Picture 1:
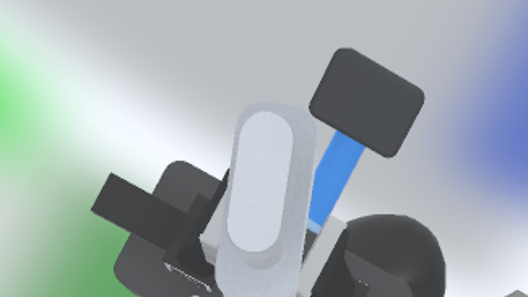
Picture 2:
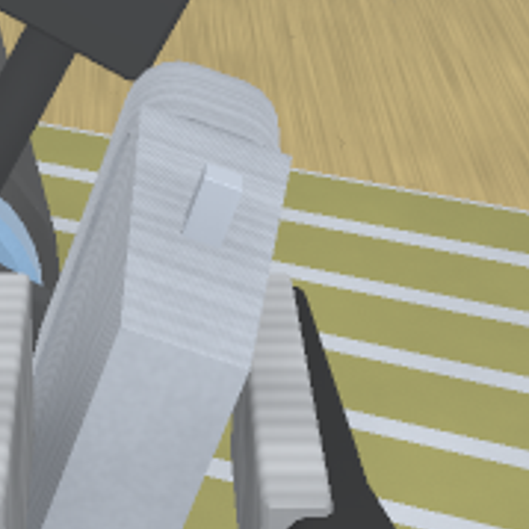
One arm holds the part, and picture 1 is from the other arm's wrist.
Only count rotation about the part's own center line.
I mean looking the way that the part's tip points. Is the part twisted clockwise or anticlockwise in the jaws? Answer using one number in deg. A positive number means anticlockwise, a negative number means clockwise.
-19
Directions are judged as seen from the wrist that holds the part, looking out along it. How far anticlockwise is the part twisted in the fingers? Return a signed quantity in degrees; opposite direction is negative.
-19
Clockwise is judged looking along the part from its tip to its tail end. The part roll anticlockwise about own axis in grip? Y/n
Yes
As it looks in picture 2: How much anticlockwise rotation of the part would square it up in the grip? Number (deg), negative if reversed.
19
